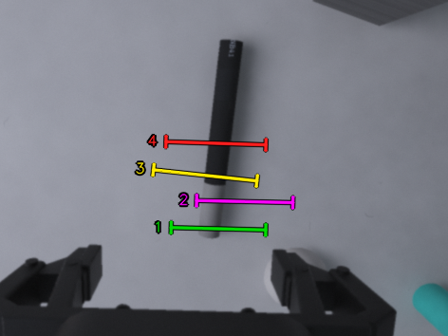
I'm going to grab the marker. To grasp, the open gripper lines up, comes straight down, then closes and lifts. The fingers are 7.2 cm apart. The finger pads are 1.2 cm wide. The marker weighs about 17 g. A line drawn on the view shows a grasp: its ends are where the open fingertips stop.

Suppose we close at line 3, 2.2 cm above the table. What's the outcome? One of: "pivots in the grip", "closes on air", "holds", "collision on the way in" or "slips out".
closes on air
